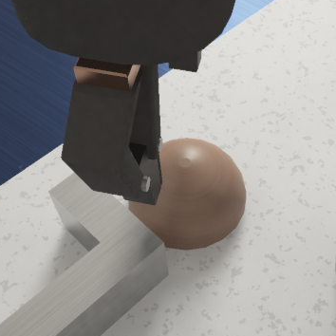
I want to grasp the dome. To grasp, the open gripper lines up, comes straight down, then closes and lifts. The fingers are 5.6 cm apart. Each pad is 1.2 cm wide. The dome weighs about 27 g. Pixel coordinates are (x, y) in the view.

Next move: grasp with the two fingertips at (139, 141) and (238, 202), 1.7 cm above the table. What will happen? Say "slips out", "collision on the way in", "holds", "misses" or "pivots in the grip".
slips out
